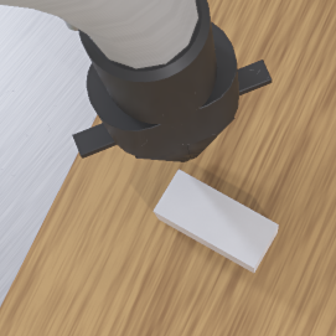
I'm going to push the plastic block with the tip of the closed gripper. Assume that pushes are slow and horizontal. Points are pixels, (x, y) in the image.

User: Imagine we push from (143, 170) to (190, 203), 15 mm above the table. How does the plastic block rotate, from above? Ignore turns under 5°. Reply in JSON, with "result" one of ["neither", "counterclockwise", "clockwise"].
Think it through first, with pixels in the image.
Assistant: In the image, it goes mostly right.
The center of mass is at (216, 222).
The push's line passes through the center of mass.
Pushing right, through the center of mass, slides it with almost no turn.
Answer: {"result": "neither"}
